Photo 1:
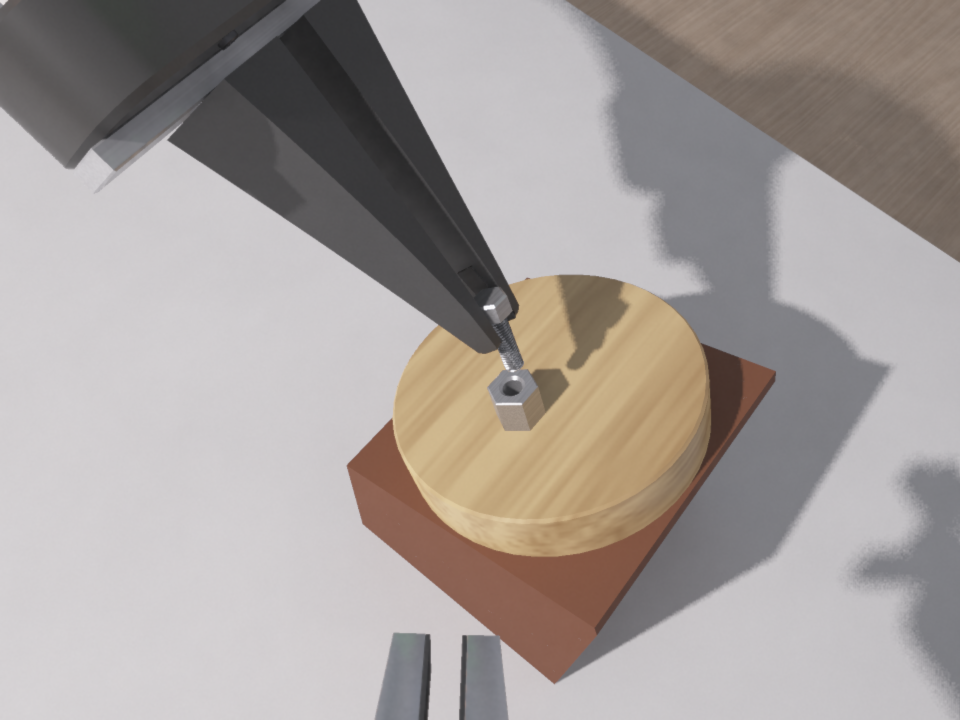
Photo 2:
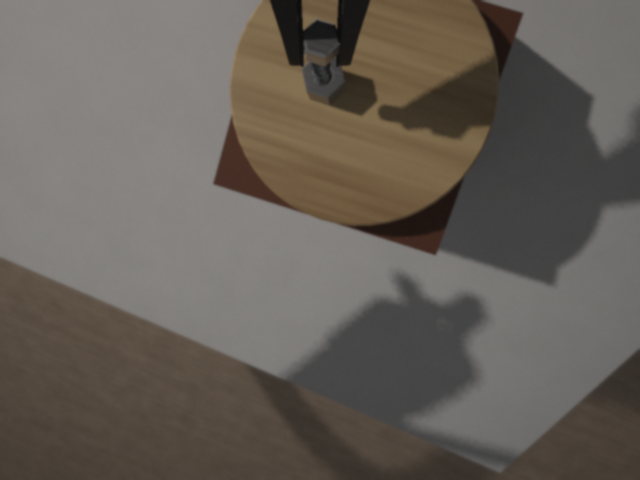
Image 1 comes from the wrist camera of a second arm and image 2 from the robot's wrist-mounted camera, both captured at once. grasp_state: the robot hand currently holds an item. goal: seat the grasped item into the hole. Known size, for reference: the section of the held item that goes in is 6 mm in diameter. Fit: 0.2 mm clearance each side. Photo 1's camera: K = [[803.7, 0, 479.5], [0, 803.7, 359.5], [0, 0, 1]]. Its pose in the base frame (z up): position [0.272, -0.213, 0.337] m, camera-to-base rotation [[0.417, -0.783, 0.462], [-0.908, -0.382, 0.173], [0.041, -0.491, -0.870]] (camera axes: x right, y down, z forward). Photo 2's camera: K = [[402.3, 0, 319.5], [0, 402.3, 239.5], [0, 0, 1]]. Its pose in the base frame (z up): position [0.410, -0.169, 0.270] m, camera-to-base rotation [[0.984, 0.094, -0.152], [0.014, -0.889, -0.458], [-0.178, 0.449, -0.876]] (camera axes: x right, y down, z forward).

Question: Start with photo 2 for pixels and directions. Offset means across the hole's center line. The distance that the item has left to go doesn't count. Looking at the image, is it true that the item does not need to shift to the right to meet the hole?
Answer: No
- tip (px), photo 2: (320, 76)
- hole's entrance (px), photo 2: (323, 74)
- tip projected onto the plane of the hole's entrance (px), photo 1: (521, 387)
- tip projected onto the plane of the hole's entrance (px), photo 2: (322, 84)
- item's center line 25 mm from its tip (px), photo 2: (320, 39)

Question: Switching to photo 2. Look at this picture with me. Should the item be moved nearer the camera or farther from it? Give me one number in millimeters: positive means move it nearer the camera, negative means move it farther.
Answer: -3 mm

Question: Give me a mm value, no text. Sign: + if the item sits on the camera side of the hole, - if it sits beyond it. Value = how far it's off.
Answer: 3
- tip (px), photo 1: (514, 365)
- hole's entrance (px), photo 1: (511, 386)
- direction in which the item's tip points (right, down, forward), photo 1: [0.31, 0.72, 0.62]
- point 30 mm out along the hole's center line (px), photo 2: (315, 45)
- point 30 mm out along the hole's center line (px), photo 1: (489, 318)

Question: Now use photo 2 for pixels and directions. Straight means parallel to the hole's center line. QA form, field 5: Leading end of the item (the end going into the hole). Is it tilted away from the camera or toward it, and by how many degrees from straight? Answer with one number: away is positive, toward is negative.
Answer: -5.3°

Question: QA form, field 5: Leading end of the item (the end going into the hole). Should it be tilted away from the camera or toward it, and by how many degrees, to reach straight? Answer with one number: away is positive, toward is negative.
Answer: 5.3°
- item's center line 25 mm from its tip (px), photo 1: (489, 300)

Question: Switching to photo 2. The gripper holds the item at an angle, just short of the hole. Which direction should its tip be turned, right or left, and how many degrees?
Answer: Right, 6.0 degrees

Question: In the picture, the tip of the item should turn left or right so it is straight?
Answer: right

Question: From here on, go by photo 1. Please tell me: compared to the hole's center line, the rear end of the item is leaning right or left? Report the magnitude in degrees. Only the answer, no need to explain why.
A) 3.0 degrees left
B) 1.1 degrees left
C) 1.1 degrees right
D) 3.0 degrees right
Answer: A

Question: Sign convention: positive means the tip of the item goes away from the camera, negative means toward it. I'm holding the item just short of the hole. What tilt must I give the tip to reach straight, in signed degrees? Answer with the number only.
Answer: 7.4

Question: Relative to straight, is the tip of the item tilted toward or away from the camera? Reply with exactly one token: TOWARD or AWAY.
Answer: TOWARD
